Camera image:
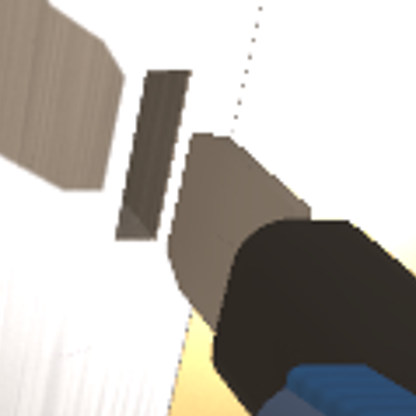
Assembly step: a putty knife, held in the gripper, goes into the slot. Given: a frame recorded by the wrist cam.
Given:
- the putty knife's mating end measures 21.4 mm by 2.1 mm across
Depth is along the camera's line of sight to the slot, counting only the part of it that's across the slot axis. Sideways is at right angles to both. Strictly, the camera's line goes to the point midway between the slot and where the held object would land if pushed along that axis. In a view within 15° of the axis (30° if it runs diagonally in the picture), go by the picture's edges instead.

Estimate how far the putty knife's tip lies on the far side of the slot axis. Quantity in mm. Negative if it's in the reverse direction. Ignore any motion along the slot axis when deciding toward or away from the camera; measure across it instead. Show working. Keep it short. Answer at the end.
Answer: Tip at (181, 192), slot at (151, 158)
Gap along the axis ≈ 11.8 mm
Pushed straight in, it lands at (151, 159)
Its miss has a component of 0.6 px farther from the camera
Scale that way ≈ 6.14 px/mm
Offset = 0.6 / 6.14 = 0.1 mm
=> 0.1
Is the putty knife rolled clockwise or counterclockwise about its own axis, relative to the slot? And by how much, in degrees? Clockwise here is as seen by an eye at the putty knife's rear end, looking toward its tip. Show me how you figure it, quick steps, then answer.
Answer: Across its tip, its midline runs from (168, 249) to (195, 131)
Matched to the slot, that would run from (169, 249) to (194, 131)
So it's rolled about 1° clockwise
=> clockwise, 1°
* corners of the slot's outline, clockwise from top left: (147, 71), (190, 71), (155, 239), (115, 240)
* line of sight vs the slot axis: 30°
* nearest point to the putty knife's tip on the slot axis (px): (181, 191)
